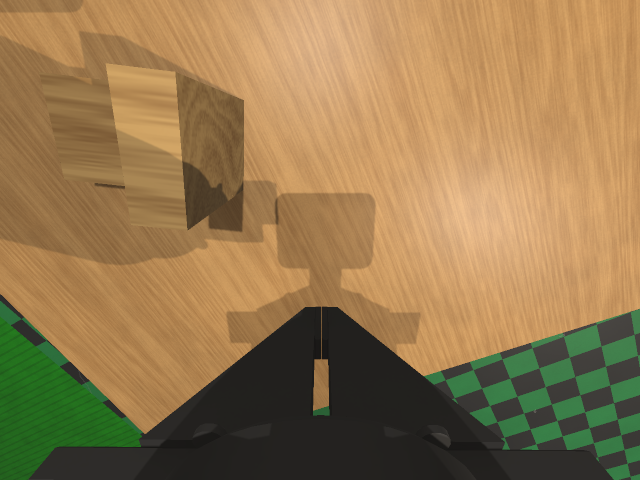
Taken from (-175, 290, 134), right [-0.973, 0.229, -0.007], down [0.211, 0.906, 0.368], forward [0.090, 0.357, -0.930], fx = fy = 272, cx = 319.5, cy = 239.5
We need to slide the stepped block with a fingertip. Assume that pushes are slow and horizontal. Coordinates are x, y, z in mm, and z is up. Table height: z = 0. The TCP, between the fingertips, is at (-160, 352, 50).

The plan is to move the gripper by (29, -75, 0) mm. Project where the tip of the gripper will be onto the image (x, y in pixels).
(161, 118)

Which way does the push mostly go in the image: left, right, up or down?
up

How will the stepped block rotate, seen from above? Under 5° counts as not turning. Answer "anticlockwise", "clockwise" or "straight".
anticlockwise
